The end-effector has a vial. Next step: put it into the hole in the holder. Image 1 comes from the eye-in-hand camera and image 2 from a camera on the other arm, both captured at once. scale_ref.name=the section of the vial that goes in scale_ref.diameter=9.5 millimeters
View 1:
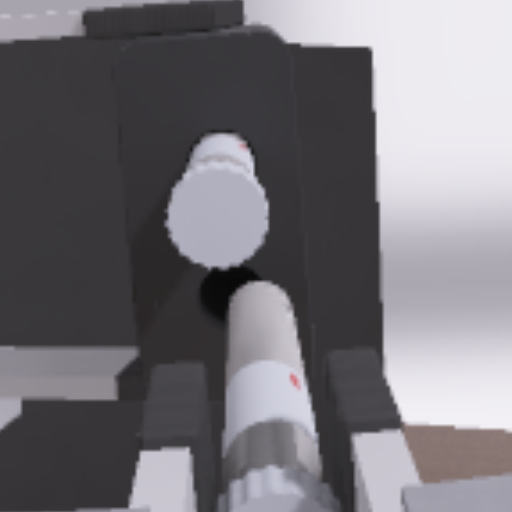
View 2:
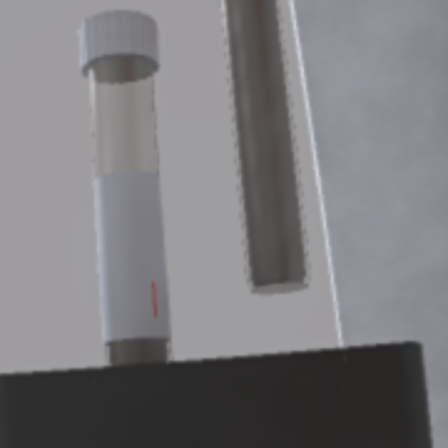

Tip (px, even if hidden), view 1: [260, 312]
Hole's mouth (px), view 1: [232, 298]
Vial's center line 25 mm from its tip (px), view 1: [263, 354]
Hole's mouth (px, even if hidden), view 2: [289, 364]
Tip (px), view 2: [279, 288]
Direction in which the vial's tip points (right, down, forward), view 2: [0.08, 0.97, -0.22]
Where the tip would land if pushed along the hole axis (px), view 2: [286, 367]
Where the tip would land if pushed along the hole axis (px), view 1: [258, 295]
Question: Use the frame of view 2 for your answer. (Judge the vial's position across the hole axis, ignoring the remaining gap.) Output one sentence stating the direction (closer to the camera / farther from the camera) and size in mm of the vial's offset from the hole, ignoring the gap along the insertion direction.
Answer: The vial is 4.0 mm farther from the camera.
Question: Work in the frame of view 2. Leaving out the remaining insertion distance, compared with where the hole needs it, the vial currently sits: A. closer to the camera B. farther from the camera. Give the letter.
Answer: B
